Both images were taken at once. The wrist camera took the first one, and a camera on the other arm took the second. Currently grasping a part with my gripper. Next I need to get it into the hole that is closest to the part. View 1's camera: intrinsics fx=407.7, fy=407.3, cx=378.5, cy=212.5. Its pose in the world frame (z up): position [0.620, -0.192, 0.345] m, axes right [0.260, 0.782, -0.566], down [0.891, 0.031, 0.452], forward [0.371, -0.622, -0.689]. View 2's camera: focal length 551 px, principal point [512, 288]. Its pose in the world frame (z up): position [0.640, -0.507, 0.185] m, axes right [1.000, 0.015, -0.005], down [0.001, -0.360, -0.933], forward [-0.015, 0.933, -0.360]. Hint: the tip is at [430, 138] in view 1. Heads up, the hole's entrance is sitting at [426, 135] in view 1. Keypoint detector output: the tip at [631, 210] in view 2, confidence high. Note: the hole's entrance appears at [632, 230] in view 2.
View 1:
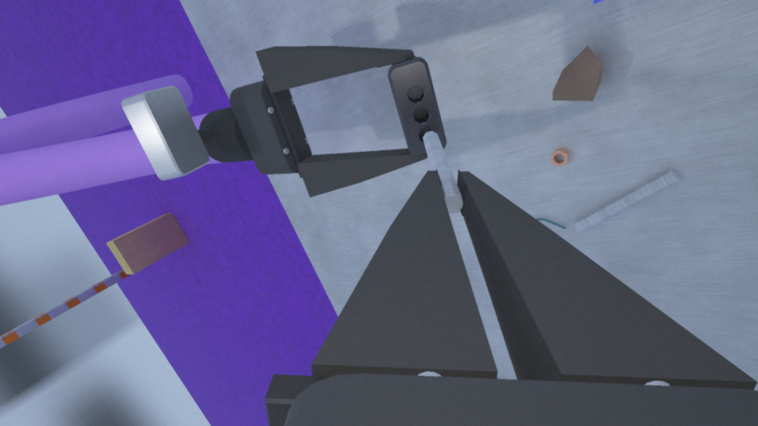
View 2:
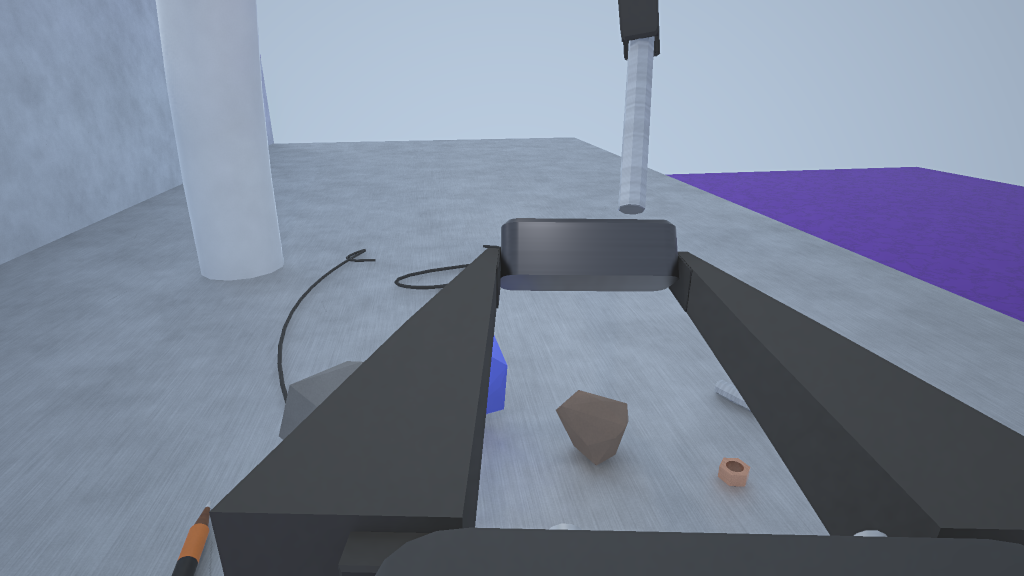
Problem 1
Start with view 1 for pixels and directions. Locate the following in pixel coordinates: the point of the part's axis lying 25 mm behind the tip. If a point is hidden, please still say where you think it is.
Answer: [435, 153]

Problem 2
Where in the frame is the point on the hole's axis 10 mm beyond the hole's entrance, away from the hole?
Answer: [427, 139]

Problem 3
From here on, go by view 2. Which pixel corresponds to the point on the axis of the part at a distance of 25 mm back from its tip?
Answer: [635, 144]

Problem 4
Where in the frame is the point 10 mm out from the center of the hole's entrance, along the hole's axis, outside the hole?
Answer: [631, 202]

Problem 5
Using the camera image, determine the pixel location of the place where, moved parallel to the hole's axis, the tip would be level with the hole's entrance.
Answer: [632, 231]

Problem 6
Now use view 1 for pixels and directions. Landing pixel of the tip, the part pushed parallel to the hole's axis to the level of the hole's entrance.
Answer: [429, 135]

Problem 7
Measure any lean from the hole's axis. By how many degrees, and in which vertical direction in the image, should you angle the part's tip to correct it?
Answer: 5° down

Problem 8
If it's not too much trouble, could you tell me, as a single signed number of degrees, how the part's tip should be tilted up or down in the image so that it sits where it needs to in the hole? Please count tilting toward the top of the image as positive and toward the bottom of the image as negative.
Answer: -5°

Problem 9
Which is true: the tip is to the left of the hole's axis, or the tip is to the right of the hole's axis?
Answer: Right

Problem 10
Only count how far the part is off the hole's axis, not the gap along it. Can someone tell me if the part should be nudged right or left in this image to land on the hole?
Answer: It should be nudged left.

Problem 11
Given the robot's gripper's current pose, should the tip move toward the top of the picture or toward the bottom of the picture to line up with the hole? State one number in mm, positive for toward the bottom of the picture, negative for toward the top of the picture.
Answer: 0

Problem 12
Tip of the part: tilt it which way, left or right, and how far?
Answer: 2° to the right

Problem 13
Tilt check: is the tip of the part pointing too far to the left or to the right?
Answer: left

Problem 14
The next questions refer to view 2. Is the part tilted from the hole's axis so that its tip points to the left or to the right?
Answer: Left
